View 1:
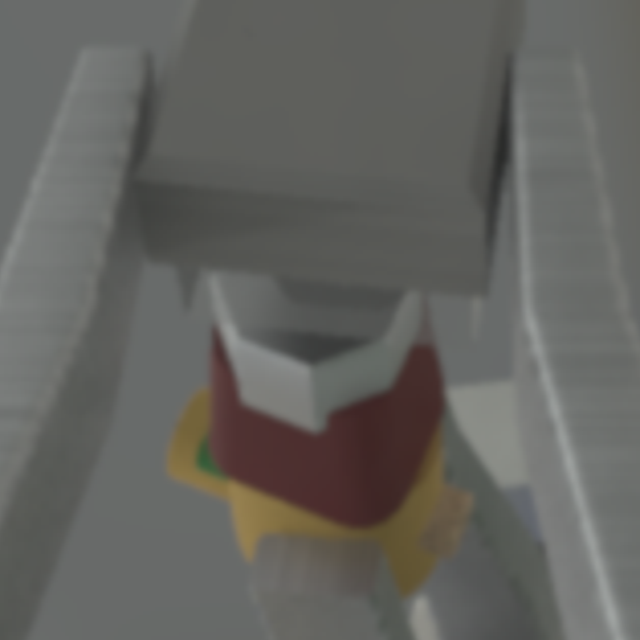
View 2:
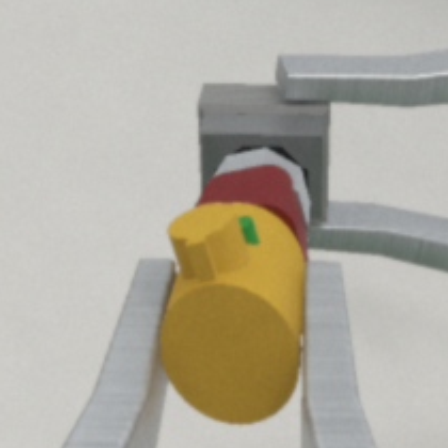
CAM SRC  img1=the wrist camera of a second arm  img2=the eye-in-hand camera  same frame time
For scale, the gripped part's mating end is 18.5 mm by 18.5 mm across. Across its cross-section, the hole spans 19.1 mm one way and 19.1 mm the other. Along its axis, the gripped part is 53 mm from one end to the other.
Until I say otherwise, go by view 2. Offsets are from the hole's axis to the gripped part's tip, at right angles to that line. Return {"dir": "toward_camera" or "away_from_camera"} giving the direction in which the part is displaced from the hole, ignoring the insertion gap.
{"dir": "toward_camera"}

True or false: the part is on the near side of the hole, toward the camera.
True

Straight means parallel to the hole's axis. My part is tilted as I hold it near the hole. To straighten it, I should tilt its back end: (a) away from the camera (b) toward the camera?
a

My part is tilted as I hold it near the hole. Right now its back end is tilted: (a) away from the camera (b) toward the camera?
b

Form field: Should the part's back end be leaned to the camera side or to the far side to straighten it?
The back end should be leaned 2° to the far side.

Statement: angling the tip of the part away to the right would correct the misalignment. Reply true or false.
false
